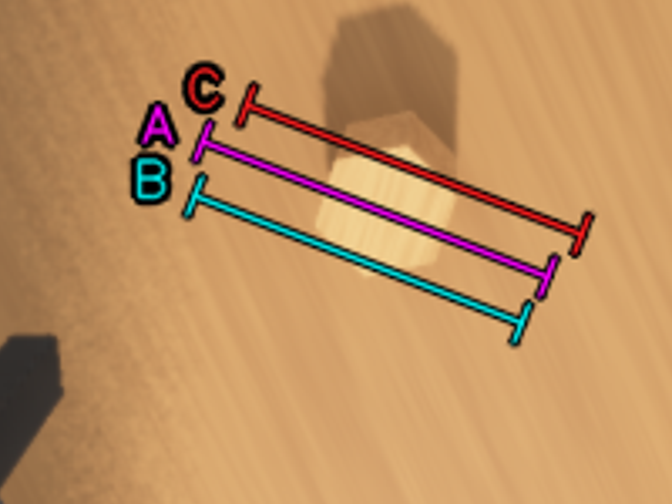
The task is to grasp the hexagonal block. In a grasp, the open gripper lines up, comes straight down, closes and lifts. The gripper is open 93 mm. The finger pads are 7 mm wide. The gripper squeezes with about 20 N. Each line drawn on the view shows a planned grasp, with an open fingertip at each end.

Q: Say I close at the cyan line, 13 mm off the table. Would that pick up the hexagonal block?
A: No.
